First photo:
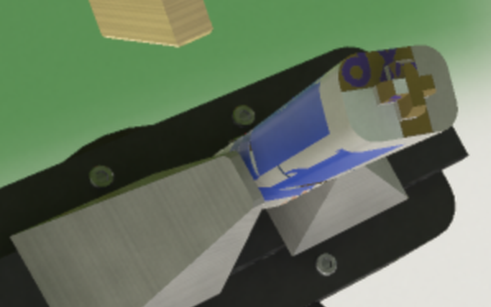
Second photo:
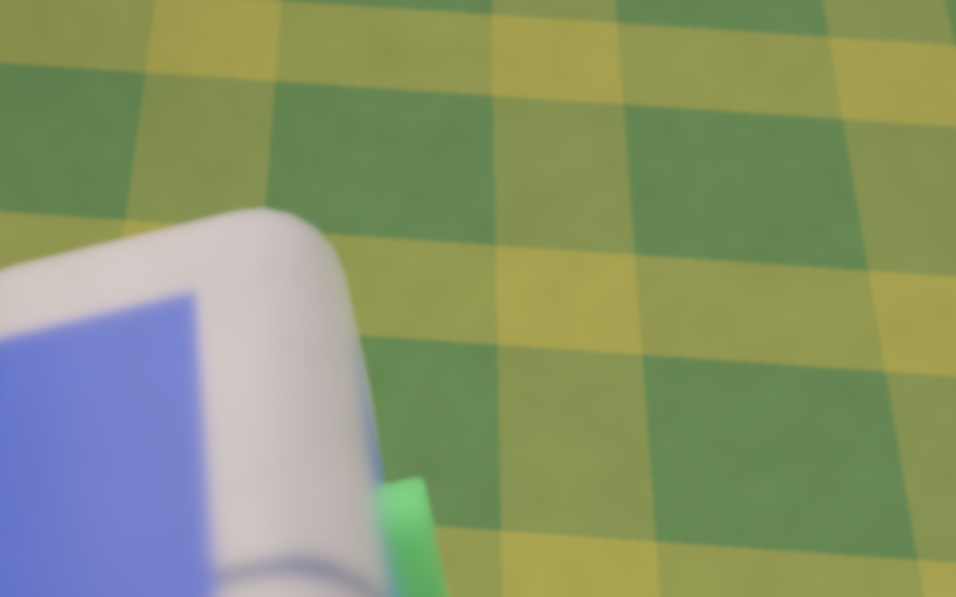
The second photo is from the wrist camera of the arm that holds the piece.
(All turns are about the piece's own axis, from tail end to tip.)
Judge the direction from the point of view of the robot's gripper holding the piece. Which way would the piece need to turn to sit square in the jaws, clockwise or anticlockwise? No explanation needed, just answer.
Clockwise
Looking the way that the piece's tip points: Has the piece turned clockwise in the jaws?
No
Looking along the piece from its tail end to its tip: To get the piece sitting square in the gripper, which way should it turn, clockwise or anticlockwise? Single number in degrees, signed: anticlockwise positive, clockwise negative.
-13
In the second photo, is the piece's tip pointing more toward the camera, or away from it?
Away
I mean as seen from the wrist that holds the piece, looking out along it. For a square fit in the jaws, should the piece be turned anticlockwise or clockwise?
Clockwise
